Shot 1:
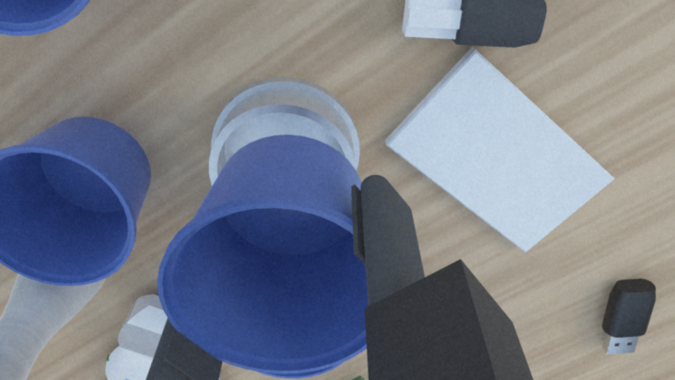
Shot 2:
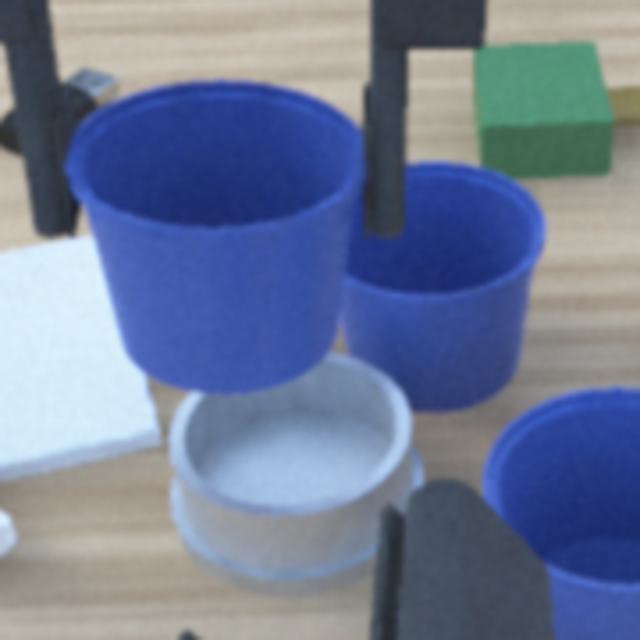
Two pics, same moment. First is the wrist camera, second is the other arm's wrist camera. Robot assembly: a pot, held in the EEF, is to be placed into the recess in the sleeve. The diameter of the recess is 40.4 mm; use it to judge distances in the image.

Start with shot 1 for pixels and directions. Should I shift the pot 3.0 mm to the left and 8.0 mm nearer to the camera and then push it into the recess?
No. That move goes the wrong way. Swing the pot's tail end 5° nearer to the camera, pivoting on its leading end. Shift the pot 3.0 mm to the left and 8.0 mm further from the camera. Then push it straight in.
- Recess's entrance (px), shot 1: (282, 174)
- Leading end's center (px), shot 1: (290, 199)
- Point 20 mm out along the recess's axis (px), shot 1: (278, 207)
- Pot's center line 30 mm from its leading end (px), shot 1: (279, 283)
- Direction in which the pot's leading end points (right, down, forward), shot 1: [0.00, -0.56, 0.83]
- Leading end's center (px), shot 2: (229, 326)
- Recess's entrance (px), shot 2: (290, 427)
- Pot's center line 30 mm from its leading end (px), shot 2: (219, 175)
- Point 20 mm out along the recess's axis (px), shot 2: (280, 346)
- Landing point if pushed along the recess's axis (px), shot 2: (248, 443)
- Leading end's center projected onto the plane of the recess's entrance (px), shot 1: (295, 152)
